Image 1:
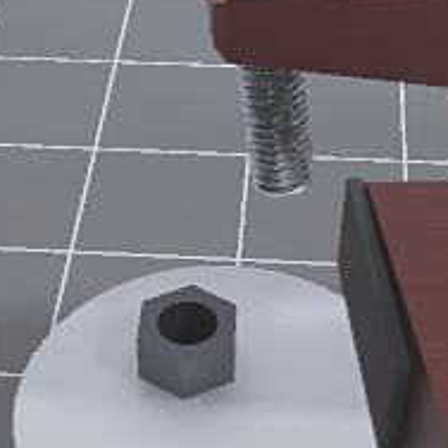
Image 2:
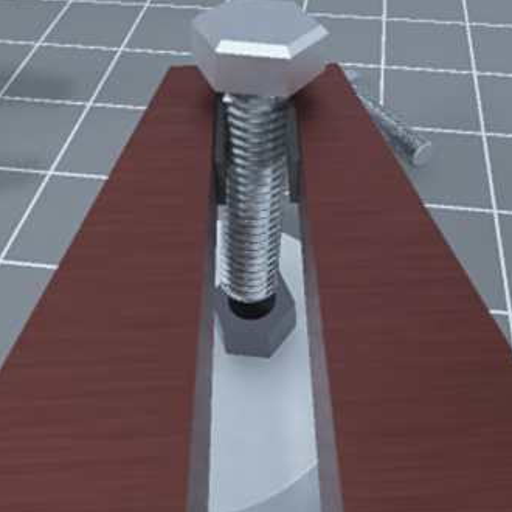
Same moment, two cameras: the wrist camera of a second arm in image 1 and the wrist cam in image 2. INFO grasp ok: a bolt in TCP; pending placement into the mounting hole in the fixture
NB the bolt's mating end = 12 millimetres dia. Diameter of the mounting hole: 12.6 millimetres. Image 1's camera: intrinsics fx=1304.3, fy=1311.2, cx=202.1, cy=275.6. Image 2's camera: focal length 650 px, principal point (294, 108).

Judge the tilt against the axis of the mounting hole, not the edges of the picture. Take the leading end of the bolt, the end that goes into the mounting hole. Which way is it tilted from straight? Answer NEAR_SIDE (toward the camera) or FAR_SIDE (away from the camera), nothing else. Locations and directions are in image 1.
NEAR_SIDE
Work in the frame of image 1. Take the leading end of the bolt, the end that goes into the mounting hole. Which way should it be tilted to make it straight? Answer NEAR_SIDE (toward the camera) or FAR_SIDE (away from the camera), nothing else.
FAR_SIDE
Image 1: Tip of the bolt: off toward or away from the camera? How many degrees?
Toward, 3.9°
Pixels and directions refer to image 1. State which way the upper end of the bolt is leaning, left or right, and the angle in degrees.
Left, 7.3 degrees
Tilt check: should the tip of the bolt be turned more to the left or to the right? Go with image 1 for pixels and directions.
left
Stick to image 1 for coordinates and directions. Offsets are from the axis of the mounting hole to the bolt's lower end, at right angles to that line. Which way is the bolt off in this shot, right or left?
It's off to the right.
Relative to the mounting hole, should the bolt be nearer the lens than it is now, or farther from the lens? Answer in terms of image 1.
Nearer
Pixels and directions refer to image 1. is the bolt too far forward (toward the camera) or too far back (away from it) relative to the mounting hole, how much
too far back, 3.2 mm
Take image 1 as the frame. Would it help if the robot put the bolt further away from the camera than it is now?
No
